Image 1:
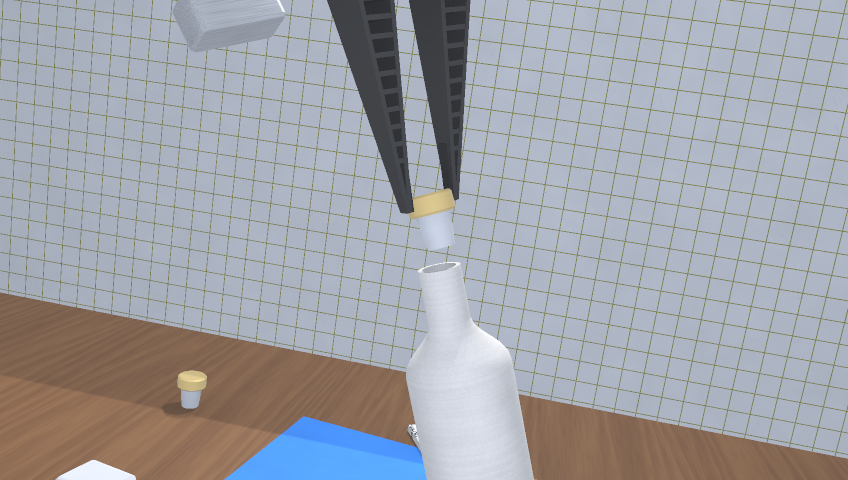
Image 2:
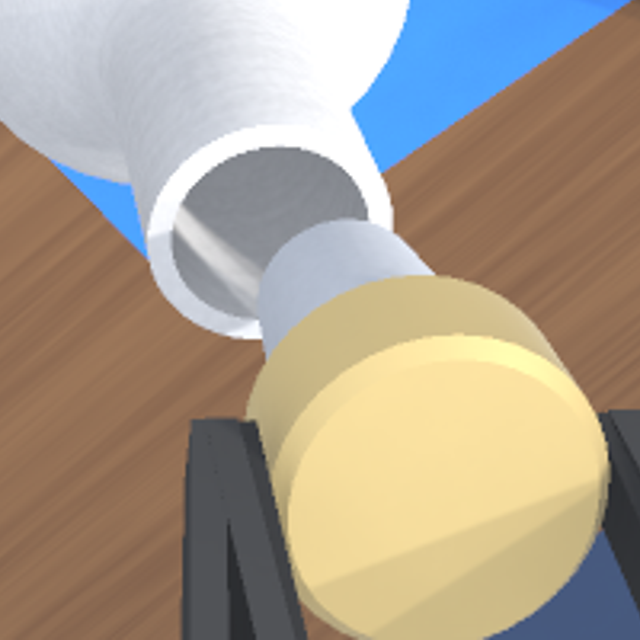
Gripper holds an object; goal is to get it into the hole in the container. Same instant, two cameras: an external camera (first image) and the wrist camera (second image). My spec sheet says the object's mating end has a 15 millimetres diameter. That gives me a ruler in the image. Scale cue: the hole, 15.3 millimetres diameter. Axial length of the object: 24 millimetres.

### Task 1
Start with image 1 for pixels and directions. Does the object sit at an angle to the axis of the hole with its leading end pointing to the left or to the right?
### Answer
Right
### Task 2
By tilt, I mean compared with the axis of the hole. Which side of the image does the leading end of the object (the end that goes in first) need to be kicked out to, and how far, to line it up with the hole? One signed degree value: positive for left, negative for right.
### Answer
4°
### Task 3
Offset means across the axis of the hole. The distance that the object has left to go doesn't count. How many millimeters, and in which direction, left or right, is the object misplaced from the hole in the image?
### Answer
2.8 mm, right
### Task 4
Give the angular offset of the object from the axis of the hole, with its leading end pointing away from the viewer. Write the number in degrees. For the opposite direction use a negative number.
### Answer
-6
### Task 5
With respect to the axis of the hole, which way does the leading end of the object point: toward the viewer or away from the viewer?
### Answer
Toward
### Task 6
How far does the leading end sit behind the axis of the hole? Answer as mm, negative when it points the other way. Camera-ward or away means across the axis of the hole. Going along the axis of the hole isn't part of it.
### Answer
2.1
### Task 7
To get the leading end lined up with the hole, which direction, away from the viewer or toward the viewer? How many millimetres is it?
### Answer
2.1 mm toward
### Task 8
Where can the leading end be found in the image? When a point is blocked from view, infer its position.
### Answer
(441, 247)
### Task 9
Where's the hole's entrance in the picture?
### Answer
(439, 267)
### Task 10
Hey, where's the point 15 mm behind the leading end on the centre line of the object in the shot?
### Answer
(433, 214)
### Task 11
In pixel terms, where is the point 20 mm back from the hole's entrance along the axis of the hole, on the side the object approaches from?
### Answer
(430, 222)
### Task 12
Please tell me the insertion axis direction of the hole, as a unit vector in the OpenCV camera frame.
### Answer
[0.19, 0.97, 0.15]
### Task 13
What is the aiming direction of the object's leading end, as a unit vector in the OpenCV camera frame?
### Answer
[0.25, 0.97, 0.05]
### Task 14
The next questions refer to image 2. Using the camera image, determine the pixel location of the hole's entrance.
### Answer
(270, 234)
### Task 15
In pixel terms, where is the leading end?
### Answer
(341, 298)
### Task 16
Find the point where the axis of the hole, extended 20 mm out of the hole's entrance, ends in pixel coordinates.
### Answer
(331, 409)
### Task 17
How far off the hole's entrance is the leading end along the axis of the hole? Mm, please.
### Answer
8.3 mm
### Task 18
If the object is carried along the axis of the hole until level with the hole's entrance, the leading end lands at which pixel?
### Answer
(315, 232)
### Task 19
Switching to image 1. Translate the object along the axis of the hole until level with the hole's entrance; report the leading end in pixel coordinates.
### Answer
(445, 265)
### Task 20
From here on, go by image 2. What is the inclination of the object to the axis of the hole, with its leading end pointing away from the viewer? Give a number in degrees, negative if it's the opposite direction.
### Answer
6
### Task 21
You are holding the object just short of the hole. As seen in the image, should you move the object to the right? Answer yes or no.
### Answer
No
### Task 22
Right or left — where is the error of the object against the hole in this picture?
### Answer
Right
